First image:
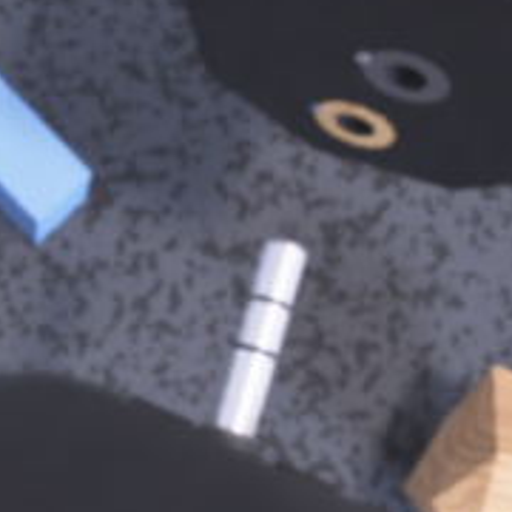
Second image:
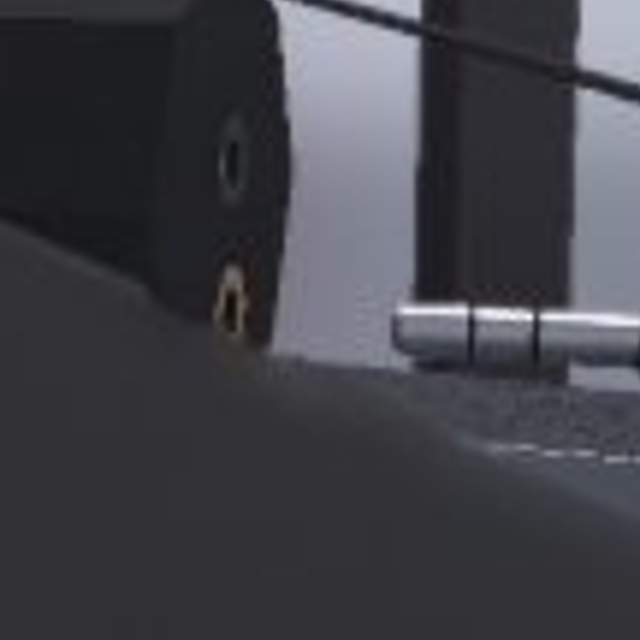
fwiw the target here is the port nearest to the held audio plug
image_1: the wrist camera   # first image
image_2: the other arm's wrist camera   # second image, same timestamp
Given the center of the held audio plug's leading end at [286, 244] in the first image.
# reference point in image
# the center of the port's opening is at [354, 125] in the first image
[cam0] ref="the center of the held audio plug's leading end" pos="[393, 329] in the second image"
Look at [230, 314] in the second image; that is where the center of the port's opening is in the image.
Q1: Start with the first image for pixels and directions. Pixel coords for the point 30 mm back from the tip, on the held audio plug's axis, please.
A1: [229, 437]
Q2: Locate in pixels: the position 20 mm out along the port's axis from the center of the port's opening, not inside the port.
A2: [304, 243]
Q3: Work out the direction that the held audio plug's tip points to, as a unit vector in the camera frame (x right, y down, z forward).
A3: [0.29, -0.95, 0.09]
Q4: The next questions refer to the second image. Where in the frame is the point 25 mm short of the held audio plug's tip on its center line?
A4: [606, 340]
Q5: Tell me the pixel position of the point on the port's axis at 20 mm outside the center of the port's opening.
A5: [388, 325]
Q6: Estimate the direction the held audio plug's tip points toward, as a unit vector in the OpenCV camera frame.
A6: [-0.96, -0.03, 0.28]
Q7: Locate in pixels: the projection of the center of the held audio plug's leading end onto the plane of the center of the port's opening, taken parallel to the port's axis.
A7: [224, 317]
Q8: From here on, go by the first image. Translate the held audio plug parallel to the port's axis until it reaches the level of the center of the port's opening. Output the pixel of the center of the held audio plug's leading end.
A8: [340, 118]
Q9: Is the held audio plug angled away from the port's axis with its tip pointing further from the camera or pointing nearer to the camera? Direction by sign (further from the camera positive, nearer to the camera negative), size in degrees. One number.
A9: -1
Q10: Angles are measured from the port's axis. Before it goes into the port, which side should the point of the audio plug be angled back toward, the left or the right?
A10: It should be angled back toward the right.
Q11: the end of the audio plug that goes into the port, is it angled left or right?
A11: left
